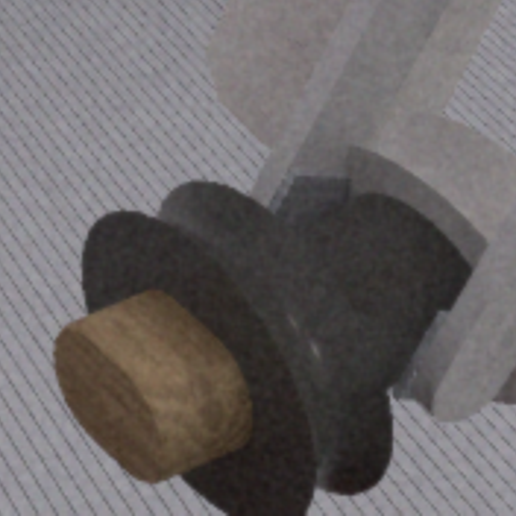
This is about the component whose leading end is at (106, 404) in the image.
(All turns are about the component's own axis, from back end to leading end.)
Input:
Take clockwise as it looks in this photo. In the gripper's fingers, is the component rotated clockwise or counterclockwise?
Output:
counterclockwise
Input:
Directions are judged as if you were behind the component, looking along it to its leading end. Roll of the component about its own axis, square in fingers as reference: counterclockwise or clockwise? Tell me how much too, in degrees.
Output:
5.5° clockwise
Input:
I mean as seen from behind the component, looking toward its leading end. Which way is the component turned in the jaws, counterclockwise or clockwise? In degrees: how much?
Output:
5.5° clockwise
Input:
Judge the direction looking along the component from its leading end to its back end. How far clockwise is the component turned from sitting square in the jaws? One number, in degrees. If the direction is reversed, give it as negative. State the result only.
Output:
-5.5
